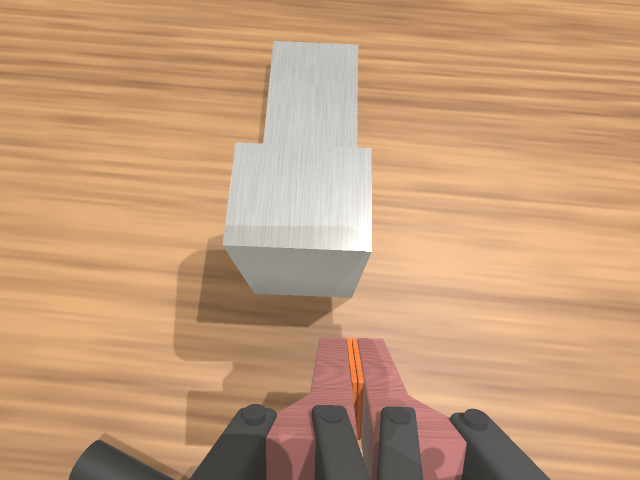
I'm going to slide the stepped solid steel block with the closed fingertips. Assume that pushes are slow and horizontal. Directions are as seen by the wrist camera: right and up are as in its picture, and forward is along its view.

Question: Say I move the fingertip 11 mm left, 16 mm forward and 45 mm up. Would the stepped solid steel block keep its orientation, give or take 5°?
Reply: Yes.

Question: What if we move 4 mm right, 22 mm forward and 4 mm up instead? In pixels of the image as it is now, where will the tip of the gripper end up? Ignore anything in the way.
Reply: (357, 333)

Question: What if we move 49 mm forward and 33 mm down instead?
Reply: (341, 409)

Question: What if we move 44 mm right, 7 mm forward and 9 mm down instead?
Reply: (492, 386)

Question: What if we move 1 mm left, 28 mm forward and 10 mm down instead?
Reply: (341, 368)

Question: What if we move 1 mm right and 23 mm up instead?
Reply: (353, 283)

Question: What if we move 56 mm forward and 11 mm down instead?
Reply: (340, 350)

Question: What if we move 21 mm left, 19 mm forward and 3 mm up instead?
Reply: (281, 337)

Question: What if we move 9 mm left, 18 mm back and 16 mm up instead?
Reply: (317, 320)
